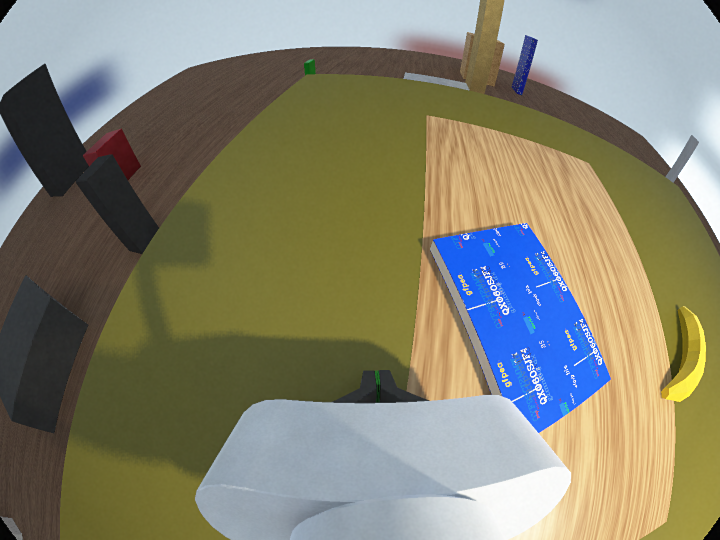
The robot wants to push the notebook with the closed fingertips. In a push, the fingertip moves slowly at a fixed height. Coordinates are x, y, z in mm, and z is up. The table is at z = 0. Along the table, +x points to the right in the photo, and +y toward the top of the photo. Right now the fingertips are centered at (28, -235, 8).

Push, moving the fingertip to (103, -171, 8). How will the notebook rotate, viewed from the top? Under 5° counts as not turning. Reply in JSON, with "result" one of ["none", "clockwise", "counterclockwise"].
{"result": "clockwise"}

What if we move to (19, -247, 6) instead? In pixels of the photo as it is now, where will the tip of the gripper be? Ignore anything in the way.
(360, 399)

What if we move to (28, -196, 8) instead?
(374, 317)
